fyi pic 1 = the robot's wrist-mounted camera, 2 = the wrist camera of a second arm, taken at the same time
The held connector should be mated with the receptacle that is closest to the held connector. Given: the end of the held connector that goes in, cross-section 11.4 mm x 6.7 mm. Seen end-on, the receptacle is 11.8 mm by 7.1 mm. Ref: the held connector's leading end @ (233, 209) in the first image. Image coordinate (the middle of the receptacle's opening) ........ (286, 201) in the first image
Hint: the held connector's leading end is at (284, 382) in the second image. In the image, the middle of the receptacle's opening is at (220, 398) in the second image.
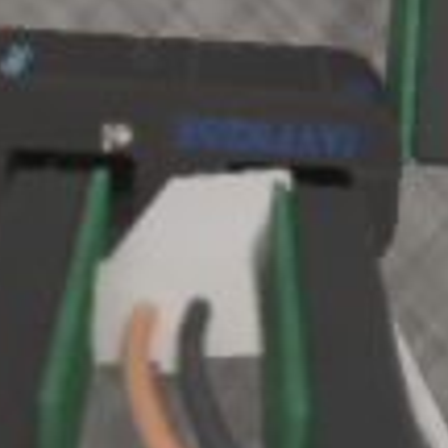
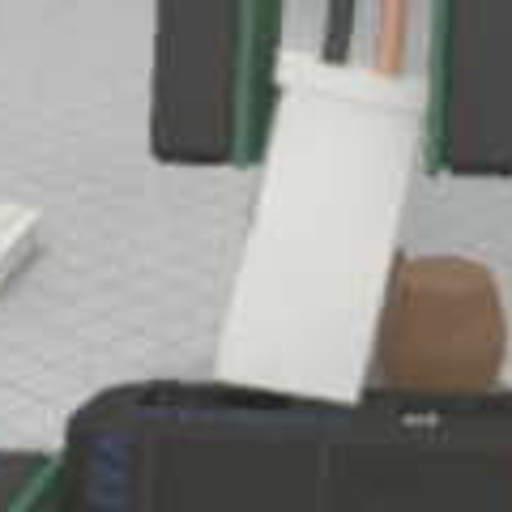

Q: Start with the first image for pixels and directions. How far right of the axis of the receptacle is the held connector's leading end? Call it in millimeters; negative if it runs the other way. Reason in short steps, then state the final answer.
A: Tip at (233, 209), receptacle at (286, 201)
Gap along the axis ≈ 1.3 mm
Pushed straight in, it lands at (233, 204)
Its miss has a component of 53.3 px left
Scale that way ≈ 10.8 px/mm
Offset = 53.3 / 10.8 = 4.9 mm
Answer: -4.9

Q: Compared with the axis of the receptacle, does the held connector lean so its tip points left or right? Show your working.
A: Tip at (233, 209)
20 mm back along its center line: (187, 286)
If it were straight, that would be at (234, 307)
The difference has a component of 45.8 px left
At about 12.67 px/mm, that's 45.8 / 12.67 = 3.6 mm
Its rear end leans asin(3.6 / 20) = 10° that way, so its tip points right
Answer: right

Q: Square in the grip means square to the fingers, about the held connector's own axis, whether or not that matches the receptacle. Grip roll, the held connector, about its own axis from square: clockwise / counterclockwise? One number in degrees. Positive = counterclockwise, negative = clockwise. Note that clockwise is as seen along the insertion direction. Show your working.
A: Across its tip, its midline runs from (173, 214) to (294, 205)
Square in the fingers, that would run from (172, 202) to (294, 217)
So it's rolled about 11° counterclockwise
Answer: 11

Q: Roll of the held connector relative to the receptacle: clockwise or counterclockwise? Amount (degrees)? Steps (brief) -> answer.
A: Across its tip, its midline runs from (173, 214) to (294, 205)
Matched to the receptacle, that would run from (172, 202) to (294, 217)
So it's rolled about 12° counterclockwise
Answer: counterclockwise, 12 degrees

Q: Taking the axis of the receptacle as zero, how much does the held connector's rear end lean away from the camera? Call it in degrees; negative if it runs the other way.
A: -5

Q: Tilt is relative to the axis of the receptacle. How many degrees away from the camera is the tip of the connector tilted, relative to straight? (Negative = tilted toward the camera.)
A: 5°
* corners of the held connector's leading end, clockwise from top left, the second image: (212, 358), (351, 382), (358, 407), (213, 382)
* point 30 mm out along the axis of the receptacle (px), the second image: (240, 18)
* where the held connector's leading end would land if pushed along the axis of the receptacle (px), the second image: (283, 399)

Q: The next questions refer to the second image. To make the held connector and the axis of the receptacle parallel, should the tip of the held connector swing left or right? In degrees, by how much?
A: right, 10 degrees

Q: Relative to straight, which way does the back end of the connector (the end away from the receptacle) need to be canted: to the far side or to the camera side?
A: Far side

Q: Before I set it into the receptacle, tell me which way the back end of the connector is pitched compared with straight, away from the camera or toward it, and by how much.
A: Toward the camera by 5°
